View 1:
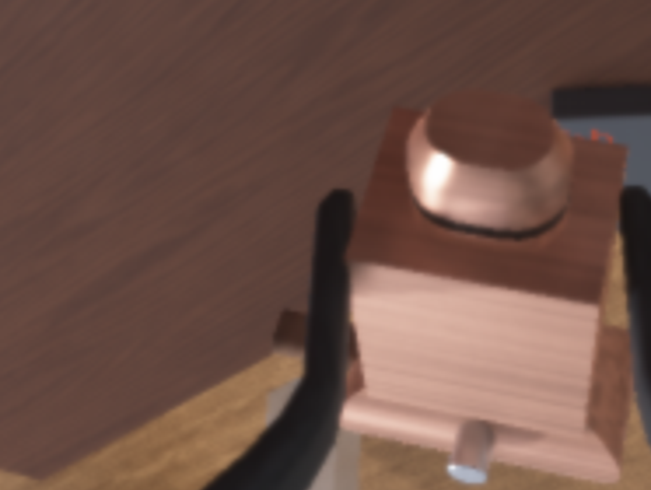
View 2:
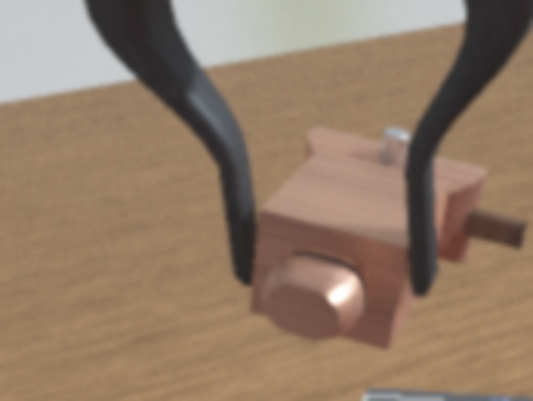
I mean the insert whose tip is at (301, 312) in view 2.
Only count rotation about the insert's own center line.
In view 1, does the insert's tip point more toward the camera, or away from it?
toward

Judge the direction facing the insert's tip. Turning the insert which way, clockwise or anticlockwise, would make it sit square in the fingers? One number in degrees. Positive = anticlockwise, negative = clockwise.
+12.7

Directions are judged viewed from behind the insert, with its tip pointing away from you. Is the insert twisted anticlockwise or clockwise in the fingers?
anticlockwise

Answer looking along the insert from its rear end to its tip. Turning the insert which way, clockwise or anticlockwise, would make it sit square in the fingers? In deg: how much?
clockwise, 12.7 deg
